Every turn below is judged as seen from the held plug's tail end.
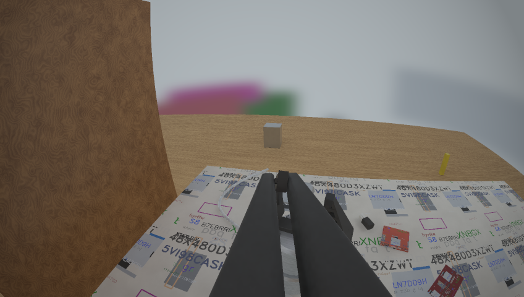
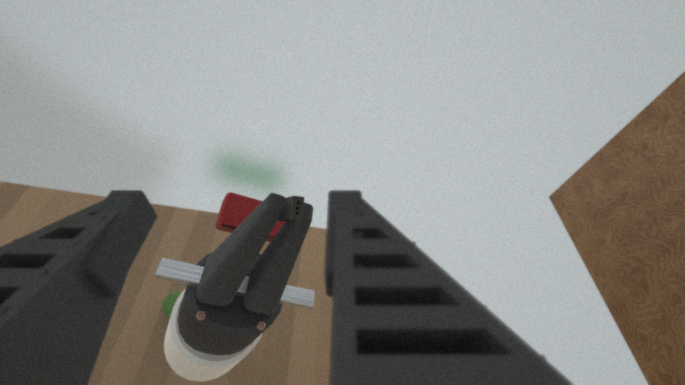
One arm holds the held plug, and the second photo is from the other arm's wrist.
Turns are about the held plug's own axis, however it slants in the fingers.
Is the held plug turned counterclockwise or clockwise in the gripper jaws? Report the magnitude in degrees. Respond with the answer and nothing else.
clockwise, 9.2°

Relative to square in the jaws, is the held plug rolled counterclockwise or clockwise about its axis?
clockwise
